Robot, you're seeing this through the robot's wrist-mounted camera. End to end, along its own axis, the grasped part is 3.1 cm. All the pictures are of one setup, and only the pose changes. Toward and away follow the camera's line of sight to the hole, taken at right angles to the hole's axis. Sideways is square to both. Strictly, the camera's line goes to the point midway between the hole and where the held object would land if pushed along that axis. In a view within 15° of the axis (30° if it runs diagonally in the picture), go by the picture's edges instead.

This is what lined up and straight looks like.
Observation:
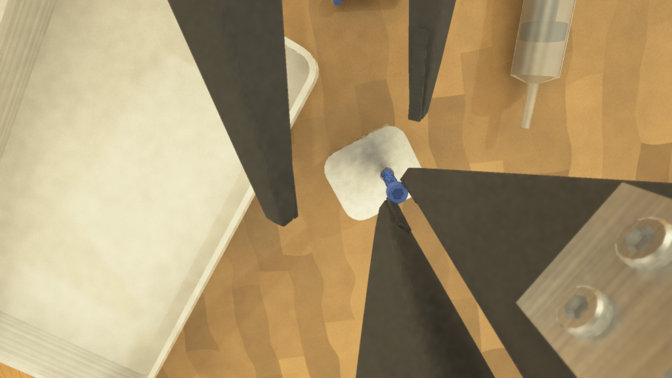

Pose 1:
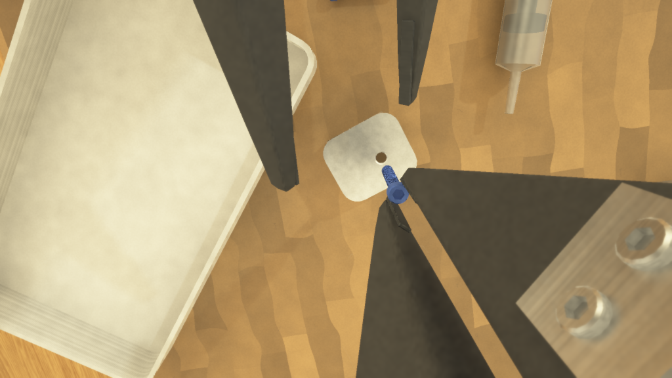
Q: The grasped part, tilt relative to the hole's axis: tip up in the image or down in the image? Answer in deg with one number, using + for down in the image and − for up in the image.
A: -4
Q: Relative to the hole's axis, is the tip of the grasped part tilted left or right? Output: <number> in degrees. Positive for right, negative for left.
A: 0
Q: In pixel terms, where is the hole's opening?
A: (381, 158)

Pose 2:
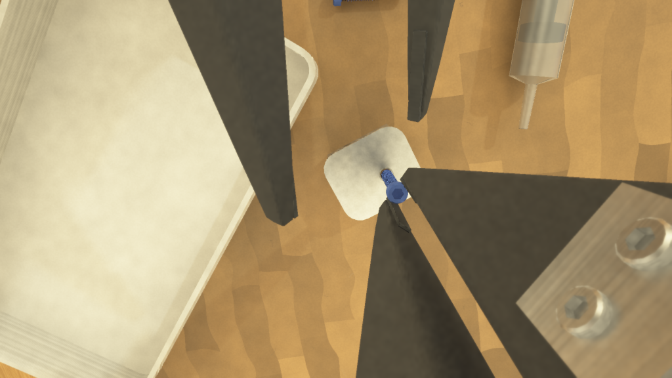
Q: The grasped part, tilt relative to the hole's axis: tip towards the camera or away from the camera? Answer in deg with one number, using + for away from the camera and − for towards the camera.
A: 0
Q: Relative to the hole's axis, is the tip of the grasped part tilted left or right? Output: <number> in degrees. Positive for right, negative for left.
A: 0
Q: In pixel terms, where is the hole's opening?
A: (386, 174)

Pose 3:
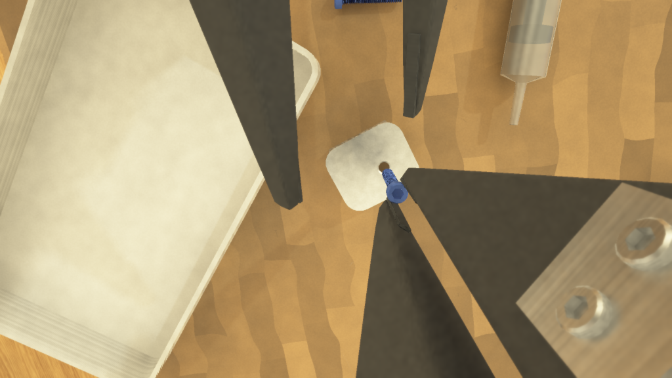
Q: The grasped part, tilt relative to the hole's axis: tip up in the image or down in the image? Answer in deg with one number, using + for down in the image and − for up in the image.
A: 0
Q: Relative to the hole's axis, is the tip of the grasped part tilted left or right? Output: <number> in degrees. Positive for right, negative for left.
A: 0
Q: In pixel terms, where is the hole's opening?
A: (384, 167)

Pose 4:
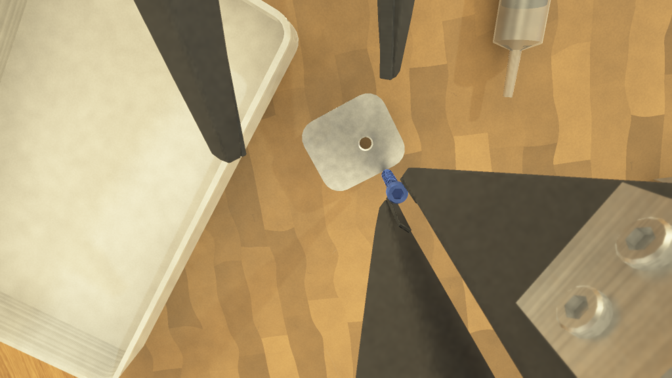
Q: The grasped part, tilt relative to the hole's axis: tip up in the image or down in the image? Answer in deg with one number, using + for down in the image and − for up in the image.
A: 0
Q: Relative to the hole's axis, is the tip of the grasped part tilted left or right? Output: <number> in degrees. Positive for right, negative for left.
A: -1
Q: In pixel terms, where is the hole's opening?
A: (365, 143)

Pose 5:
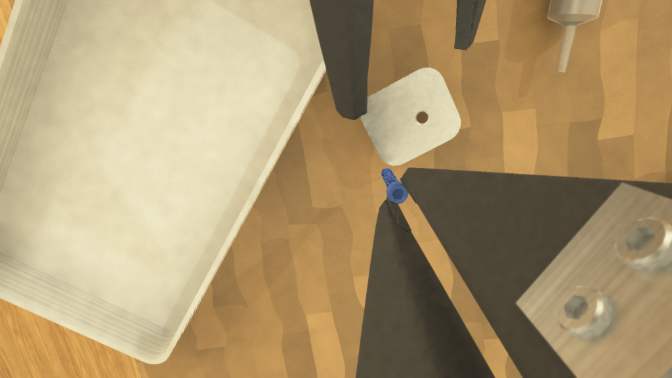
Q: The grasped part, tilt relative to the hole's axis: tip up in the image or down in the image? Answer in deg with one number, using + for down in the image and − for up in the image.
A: -1
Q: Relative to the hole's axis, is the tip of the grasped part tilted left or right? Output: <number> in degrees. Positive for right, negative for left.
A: 0
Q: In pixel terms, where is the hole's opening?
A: (422, 117)

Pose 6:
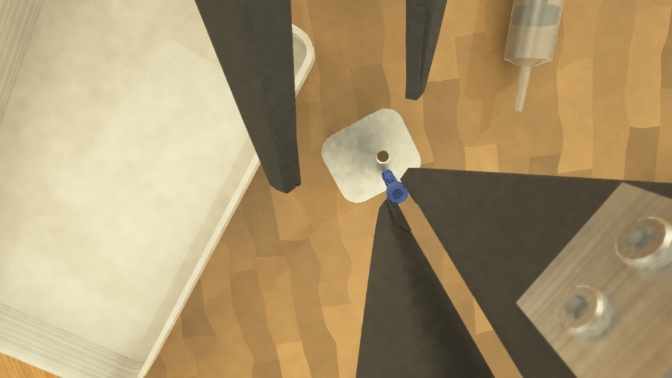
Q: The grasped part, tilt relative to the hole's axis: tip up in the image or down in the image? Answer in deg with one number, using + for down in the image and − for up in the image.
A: 0
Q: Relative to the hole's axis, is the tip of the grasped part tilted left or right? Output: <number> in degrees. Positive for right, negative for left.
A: 1
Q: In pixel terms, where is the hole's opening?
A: (383, 156)
